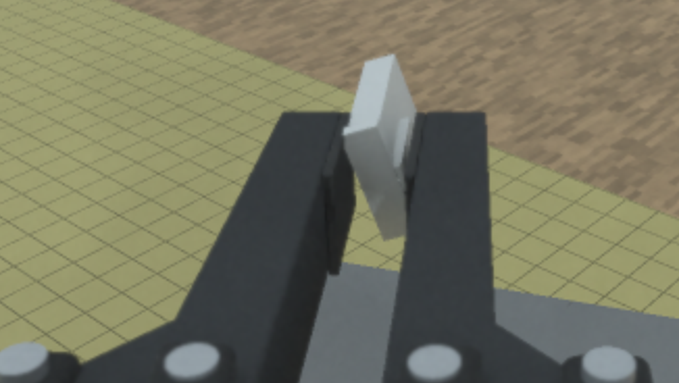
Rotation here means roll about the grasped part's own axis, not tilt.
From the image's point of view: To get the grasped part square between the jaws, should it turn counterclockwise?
no
